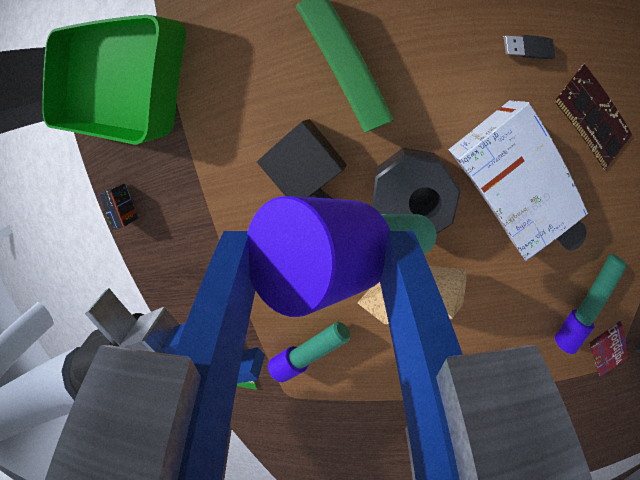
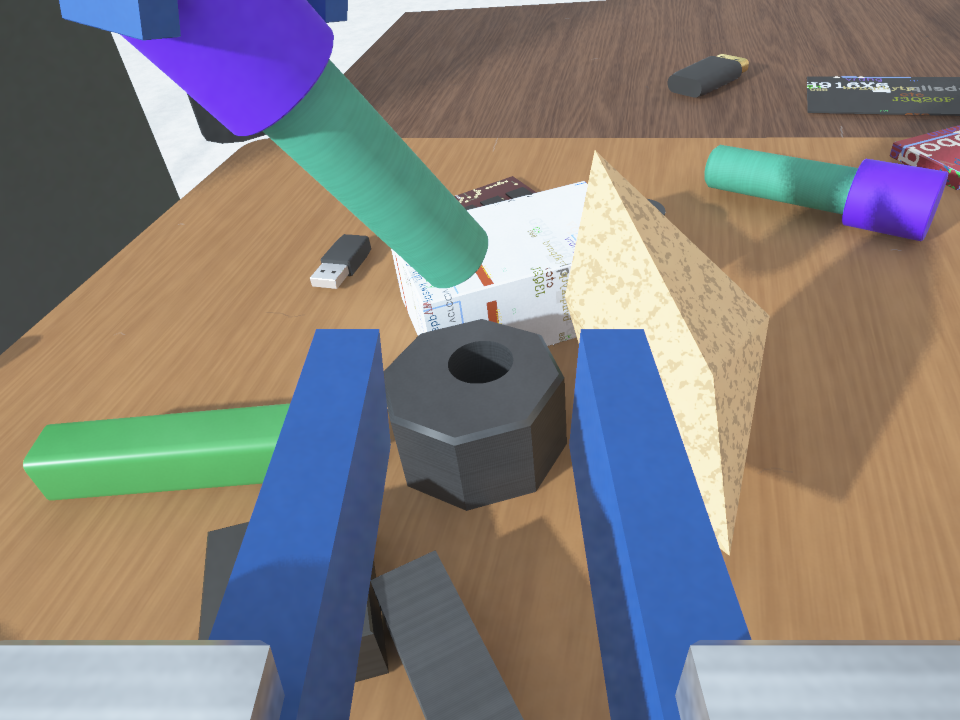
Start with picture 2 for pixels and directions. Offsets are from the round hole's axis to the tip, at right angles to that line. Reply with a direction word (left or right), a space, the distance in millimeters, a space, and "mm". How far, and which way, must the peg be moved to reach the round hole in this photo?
right 1.6 mm
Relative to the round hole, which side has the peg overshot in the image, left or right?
Left
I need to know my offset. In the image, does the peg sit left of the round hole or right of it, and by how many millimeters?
Left of it, 1.6 mm
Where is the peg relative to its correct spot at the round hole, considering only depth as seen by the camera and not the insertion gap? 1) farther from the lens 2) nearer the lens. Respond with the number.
2
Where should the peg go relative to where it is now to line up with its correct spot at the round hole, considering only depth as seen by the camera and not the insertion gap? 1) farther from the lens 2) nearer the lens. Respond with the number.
1
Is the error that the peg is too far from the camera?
No
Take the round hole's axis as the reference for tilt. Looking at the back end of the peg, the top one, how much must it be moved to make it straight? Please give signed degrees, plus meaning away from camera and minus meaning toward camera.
+13°
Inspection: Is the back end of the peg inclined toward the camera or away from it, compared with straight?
The back end is inclined 13° toward the camera.
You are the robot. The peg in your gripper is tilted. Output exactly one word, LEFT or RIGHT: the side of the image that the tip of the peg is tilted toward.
RIGHT
